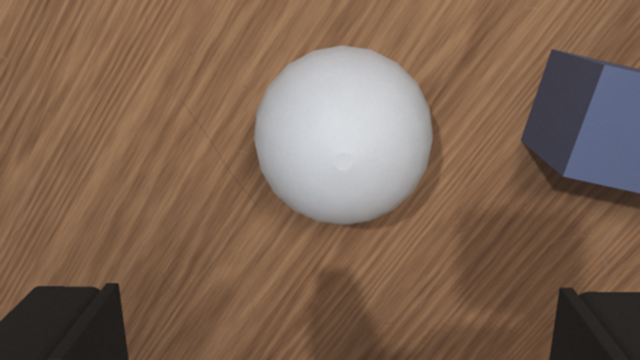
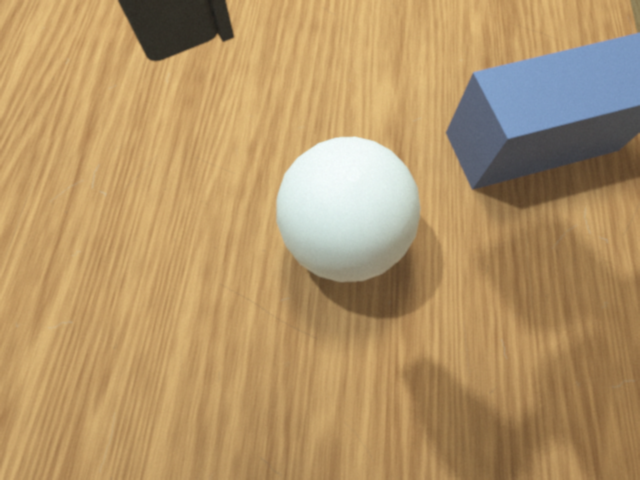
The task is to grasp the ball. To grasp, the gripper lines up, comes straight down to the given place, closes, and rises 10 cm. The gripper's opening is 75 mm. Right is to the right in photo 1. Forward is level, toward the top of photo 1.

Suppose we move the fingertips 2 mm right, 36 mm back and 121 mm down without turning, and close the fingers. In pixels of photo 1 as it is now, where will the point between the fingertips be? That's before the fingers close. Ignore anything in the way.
(342, 241)

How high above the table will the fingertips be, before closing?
52 mm

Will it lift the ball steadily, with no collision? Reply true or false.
false

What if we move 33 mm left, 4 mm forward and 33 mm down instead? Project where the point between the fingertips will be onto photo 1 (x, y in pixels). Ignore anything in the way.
(194, 240)

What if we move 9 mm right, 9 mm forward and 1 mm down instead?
(390, 295)

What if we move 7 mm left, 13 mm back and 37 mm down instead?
(309, 297)

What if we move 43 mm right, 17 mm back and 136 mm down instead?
(442, 184)

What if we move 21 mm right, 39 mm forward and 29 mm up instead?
(535, 191)
